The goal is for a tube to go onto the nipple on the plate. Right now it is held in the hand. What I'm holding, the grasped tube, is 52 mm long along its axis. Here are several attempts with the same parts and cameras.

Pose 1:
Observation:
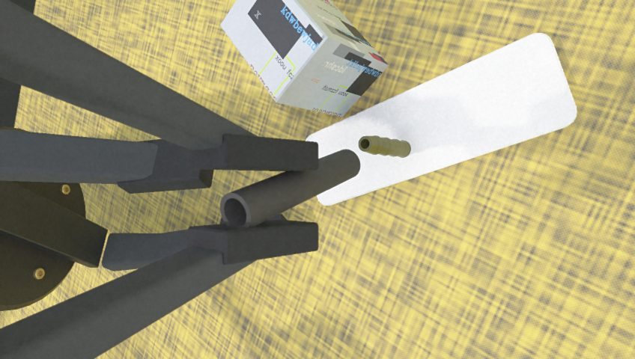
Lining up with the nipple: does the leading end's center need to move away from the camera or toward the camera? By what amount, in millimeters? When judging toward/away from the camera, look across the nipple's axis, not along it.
toward, 1 mm
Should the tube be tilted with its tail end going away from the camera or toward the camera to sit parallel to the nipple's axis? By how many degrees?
away, 2.0°
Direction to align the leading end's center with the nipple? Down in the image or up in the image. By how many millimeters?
up, 7 mm
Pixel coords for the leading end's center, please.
x=347, y=163
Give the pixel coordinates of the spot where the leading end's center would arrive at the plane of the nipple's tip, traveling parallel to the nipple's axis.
x=359, y=164
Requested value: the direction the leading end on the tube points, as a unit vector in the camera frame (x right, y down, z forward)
[0.57, -0.25, 0.78]
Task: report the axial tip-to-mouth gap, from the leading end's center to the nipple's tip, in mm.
7 mm

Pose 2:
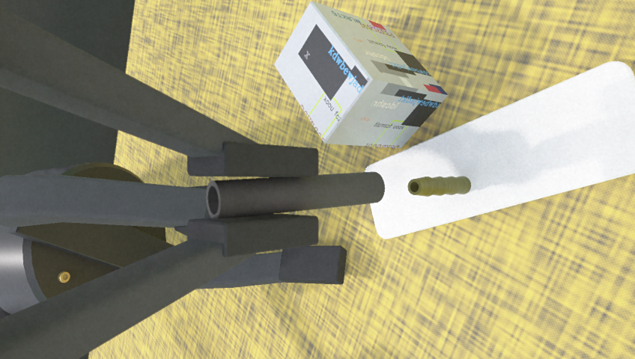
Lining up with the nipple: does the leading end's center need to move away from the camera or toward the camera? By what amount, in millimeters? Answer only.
toward, 5 mm
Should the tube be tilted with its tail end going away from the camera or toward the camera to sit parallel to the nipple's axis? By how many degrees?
toward, 9.5°
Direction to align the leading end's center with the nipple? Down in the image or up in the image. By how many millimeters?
0 mm
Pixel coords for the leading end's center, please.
x=375, y=187
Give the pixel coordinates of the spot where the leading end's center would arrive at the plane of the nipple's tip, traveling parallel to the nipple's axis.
x=401, y=186
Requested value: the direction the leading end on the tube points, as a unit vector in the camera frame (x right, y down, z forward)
[0.84, -0.06, 0.54]
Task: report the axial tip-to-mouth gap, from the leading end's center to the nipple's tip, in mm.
13 mm

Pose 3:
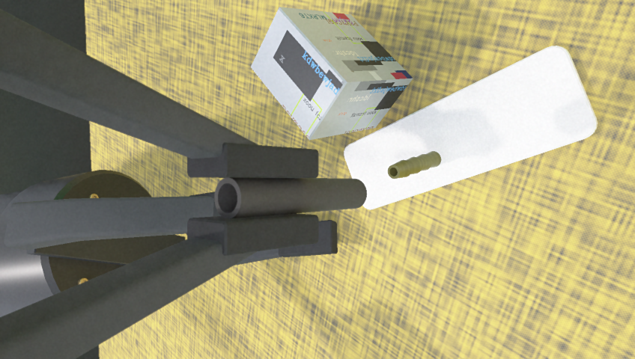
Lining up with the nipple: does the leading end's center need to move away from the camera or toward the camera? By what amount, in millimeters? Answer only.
away, 2 mm
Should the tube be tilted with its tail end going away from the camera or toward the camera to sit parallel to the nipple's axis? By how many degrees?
away, 6.5°
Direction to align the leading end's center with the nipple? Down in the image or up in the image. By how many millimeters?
up, 3 mm
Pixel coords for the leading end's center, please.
x=354, y=193
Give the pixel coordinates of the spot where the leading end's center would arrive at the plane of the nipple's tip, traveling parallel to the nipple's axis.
x=399, y=178
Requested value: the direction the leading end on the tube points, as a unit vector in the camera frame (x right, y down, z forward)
[0.65, 0.00, 0.76]
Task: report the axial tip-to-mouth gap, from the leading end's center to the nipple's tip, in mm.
26 mm

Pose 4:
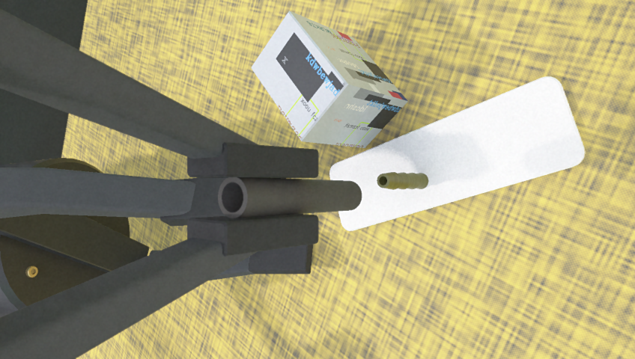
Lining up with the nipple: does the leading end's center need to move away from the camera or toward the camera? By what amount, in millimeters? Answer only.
0 mm
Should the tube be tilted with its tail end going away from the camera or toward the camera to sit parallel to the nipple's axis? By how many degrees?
away, 3.9°
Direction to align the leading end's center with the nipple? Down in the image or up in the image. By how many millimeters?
up, 5 mm
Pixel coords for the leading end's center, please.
x=349, y=195
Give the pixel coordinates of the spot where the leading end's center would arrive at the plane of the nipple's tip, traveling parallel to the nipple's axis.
x=383, y=194
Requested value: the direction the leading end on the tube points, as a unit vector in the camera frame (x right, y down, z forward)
[0.59, 0.01, 0.81]
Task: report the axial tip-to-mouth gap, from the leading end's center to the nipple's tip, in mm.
21 mm

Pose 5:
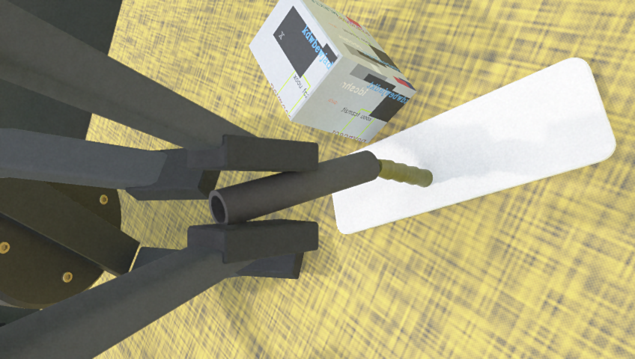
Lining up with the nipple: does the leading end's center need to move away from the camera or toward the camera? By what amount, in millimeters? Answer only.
0 mm
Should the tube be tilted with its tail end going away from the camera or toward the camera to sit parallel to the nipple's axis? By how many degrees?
toward, 4.3°
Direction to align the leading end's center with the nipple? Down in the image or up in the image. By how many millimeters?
0 mm
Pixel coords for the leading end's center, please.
x=368, y=165
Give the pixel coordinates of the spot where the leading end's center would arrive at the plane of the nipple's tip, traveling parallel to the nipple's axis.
x=375, y=167
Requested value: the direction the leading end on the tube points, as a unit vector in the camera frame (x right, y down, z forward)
[0.78, -0.23, 0.59]
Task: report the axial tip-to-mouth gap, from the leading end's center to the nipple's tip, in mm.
4 mm

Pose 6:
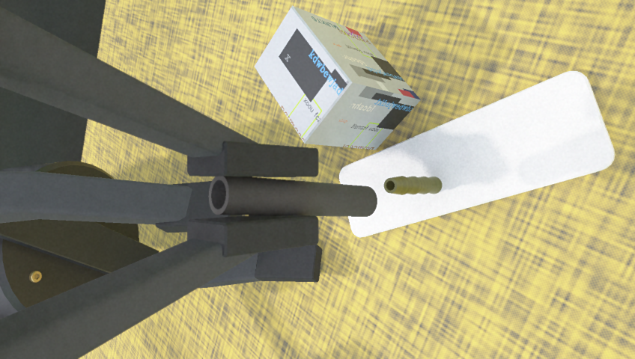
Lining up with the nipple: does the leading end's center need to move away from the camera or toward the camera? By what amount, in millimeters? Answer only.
0 mm
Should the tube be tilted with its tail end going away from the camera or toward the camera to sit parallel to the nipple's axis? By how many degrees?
toward, 5.9°
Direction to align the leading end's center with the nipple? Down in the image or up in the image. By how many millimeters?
up, 5 mm
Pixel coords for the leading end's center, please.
x=366, y=201
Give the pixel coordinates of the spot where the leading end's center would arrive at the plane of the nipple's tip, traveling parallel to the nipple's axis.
x=390, y=200
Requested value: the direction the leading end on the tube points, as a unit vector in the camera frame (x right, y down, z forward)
[0.76, 0.06, 0.65]
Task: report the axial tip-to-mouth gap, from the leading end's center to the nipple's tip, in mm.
13 mm
